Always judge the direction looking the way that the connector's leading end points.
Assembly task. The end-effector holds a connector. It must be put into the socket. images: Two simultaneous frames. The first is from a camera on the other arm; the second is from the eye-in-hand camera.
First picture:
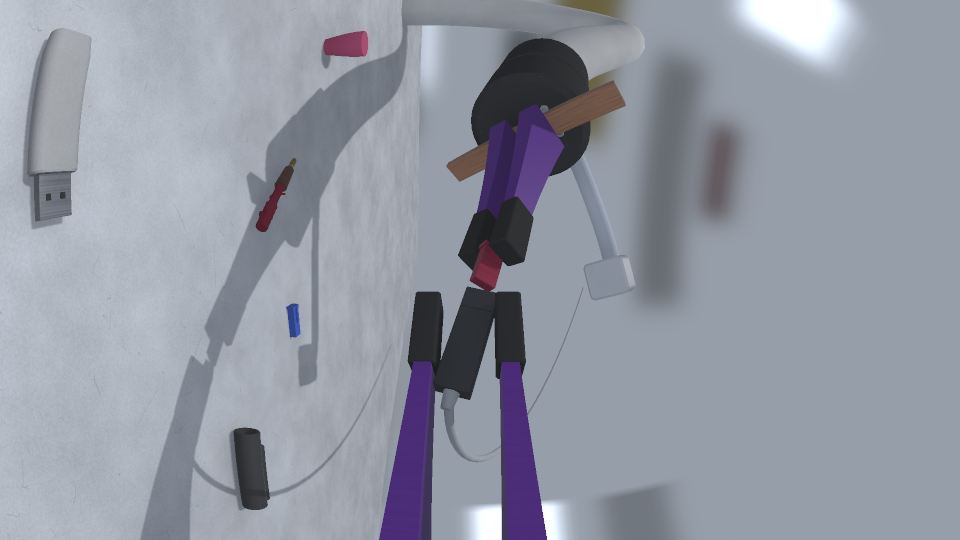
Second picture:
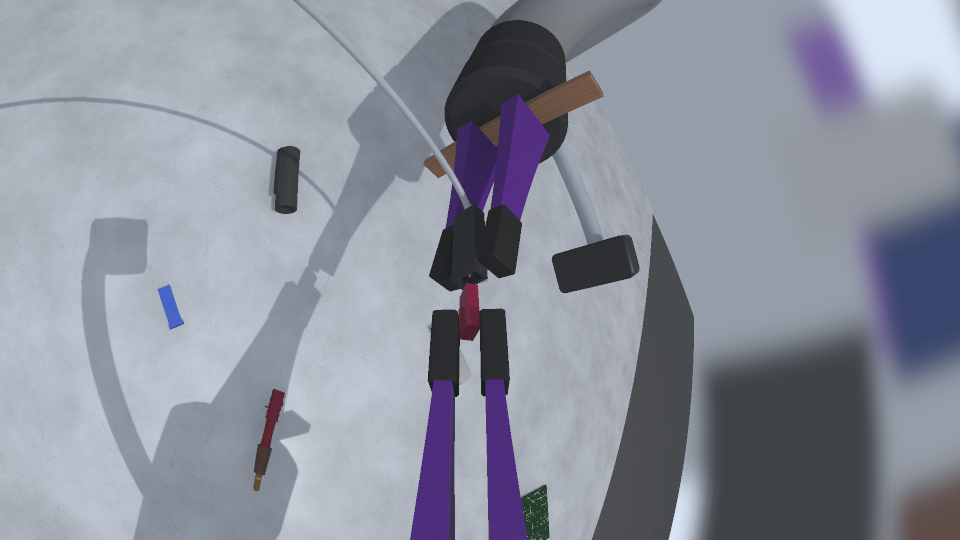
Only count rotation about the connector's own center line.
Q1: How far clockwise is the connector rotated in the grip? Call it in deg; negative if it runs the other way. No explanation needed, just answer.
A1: +18
